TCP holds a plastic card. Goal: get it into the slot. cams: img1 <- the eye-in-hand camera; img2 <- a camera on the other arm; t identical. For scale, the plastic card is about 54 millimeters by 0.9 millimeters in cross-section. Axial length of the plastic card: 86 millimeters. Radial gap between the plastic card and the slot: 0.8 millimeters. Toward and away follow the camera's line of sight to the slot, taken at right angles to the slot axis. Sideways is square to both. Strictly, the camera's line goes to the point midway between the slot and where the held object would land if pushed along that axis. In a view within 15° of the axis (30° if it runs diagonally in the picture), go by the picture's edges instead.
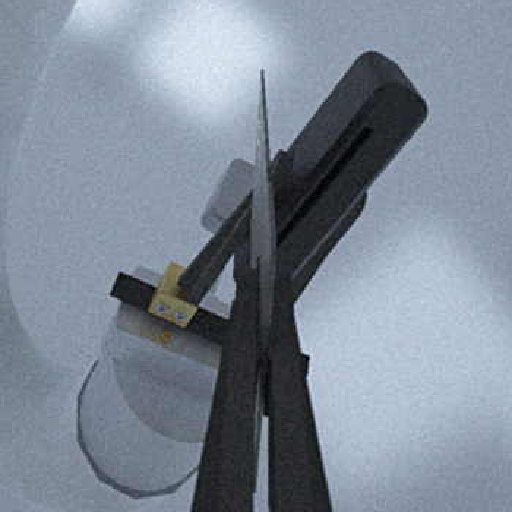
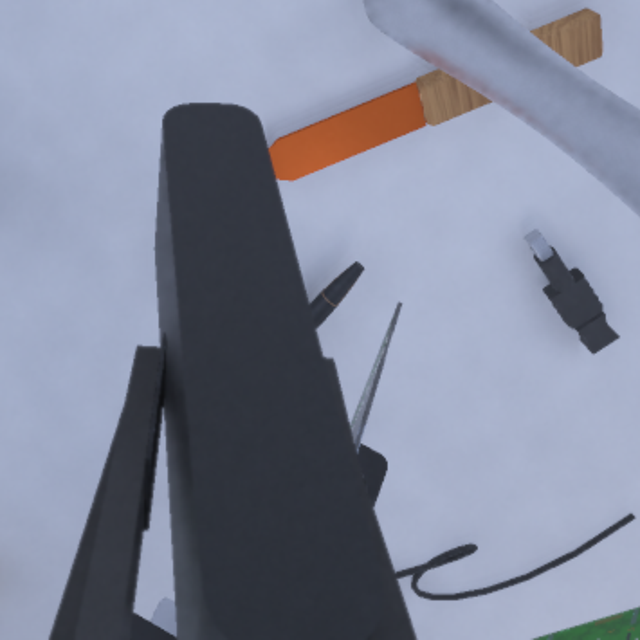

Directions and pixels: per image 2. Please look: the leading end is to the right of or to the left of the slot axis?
right
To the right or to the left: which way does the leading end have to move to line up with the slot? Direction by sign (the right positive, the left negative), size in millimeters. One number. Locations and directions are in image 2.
-20.4
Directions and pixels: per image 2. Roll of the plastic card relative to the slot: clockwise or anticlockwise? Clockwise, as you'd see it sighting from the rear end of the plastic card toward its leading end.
anticlockwise
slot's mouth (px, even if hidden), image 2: [240, 421]
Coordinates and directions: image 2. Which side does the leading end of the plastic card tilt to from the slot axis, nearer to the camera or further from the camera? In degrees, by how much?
further, 1°
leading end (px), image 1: [256, 152]
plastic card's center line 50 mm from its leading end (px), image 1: [259, 251]
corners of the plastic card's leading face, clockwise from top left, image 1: [260, 73], [263, 74], [253, 224], [250, 224]
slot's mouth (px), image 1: [315, 195]
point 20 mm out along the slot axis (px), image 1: [322, 231]
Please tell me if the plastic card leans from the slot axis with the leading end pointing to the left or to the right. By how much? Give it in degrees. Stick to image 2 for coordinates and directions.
right, 1°
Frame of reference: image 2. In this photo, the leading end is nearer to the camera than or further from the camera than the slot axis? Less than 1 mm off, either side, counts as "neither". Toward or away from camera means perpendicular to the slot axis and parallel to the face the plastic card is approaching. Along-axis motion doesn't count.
further
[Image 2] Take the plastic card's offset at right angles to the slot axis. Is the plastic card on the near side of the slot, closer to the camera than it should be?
No
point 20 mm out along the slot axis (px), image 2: [228, 480]
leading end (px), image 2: [368, 406]
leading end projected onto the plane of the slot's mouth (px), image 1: [256, 151]
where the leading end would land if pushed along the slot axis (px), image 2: [369, 403]
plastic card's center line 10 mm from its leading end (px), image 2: [356, 436]
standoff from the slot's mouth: 1.0 mm
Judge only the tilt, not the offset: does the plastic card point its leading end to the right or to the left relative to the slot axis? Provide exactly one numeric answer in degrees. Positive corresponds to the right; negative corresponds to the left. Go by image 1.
-1
